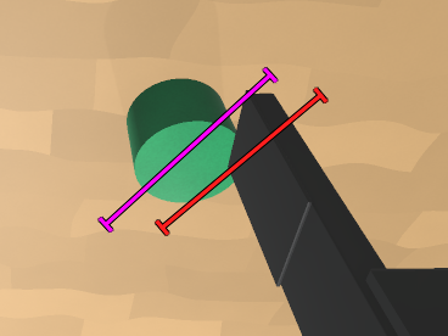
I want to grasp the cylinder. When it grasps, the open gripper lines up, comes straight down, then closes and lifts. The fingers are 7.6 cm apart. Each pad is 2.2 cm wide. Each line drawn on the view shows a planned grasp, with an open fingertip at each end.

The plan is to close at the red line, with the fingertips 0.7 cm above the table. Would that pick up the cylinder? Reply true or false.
false
